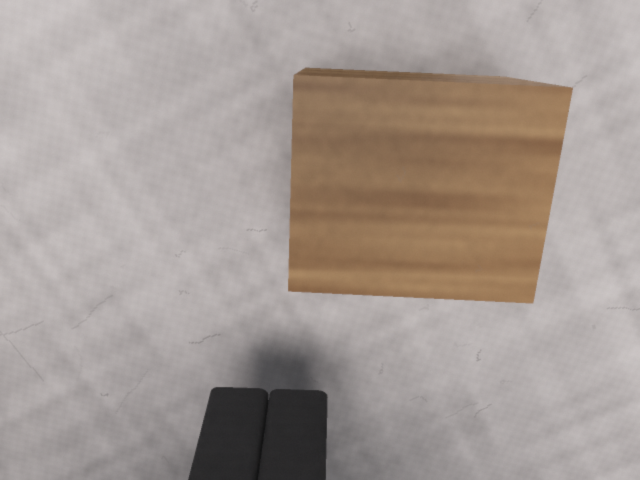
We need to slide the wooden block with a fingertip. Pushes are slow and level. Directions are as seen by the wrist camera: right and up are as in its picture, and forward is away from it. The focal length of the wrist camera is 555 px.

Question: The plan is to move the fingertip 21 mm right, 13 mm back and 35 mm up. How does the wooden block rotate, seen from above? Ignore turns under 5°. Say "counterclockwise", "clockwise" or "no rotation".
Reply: no rotation
